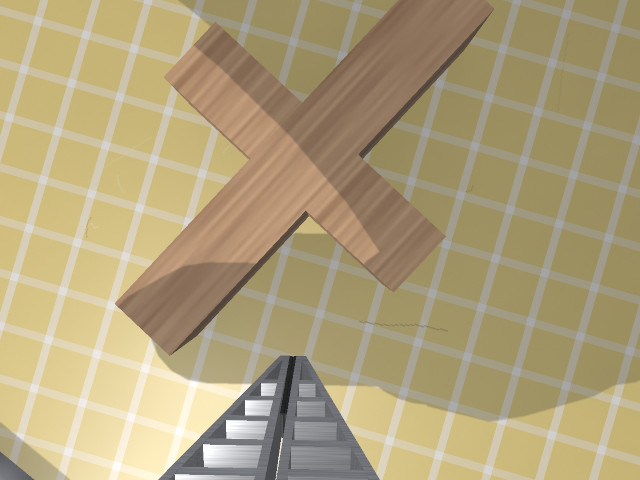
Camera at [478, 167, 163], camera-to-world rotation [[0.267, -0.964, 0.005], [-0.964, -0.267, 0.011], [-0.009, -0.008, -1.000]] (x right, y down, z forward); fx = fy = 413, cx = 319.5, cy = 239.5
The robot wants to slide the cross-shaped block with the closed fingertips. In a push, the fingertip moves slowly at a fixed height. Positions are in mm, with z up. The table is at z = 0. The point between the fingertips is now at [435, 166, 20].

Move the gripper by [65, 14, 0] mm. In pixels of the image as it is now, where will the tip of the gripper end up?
[304, 174]

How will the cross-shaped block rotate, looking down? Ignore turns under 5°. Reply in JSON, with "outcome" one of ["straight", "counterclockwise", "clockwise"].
{"outcome": "straight"}
